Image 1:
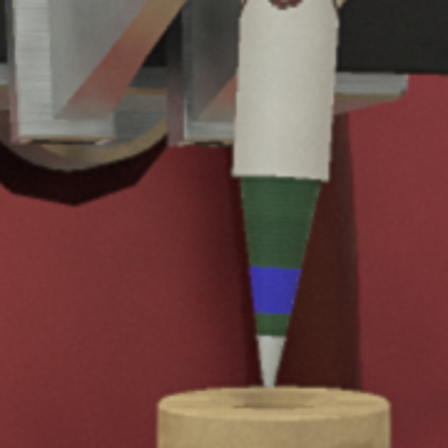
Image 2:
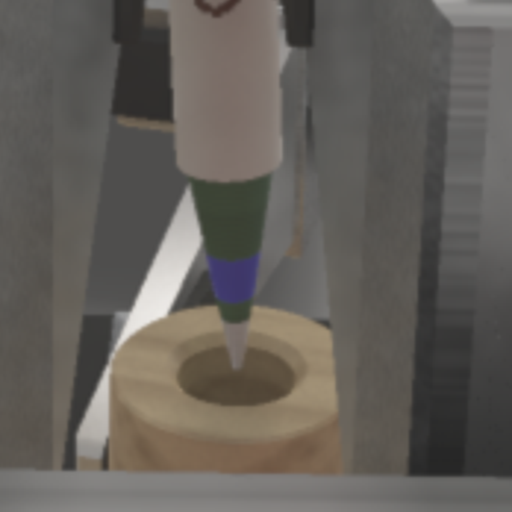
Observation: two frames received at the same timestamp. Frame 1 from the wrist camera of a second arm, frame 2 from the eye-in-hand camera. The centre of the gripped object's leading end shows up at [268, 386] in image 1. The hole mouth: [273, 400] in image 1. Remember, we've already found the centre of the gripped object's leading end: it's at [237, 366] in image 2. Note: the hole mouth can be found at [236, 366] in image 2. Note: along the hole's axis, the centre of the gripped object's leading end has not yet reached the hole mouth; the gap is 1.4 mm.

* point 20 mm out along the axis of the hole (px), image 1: [273, 223]
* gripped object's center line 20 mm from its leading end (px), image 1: [278, 211]
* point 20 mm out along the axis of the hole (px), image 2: [241, 194]
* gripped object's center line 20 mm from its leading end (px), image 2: [230, 191]
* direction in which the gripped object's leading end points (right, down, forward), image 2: [0.03, 0.97, 0.24]
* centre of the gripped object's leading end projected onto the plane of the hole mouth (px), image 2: [237, 378]
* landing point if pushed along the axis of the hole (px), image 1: [268, 398]
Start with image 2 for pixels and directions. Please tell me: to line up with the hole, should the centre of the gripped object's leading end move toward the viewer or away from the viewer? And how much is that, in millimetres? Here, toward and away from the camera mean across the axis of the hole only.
2.2 mm away
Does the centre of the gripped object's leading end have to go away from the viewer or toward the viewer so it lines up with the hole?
away
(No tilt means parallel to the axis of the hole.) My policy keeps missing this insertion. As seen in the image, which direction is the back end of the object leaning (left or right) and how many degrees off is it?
Left, 4 degrees
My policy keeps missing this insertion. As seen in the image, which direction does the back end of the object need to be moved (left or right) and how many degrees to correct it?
Right, 4 degrees
